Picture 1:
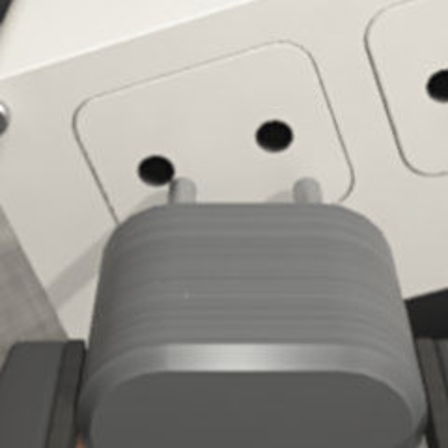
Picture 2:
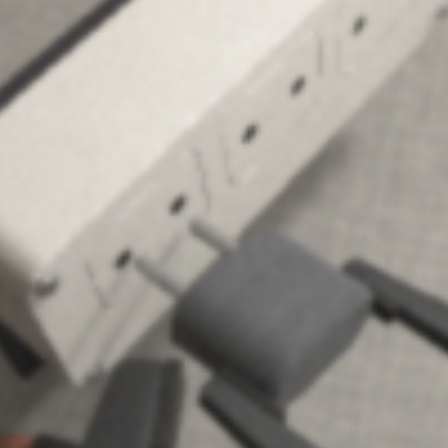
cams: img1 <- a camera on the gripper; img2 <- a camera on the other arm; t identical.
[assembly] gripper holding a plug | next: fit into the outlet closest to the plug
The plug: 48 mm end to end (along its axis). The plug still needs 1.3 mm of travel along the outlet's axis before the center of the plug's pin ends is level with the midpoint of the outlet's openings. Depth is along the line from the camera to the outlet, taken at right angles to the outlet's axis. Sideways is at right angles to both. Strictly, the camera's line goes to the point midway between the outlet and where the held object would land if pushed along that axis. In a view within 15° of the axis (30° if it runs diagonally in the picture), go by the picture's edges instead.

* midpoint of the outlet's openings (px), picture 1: (214, 153)
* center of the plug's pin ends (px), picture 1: (244, 187)
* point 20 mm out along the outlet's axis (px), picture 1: (213, 234)
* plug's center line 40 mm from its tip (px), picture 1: (250, 380)
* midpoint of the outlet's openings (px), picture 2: (150, 232)
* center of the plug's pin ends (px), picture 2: (166, 241)
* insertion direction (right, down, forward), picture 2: [-0.79, -0.45, 0.43]
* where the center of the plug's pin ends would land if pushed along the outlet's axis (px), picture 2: (162, 238)
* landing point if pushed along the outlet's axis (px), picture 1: (244, 182)
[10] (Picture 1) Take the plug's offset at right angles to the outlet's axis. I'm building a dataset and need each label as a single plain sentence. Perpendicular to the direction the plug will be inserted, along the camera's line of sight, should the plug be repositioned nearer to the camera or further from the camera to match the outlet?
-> It should be repositioned nearer to the camera.
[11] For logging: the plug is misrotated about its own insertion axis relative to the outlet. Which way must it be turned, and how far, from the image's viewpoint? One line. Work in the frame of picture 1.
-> counterclockwise 19 degrees
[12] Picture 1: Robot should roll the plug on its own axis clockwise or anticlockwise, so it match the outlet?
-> anticlockwise
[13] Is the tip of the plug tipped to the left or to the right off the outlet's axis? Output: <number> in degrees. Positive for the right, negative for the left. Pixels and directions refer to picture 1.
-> 0
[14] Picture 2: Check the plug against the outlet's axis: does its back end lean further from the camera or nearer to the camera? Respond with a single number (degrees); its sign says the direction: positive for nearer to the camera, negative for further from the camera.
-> 0
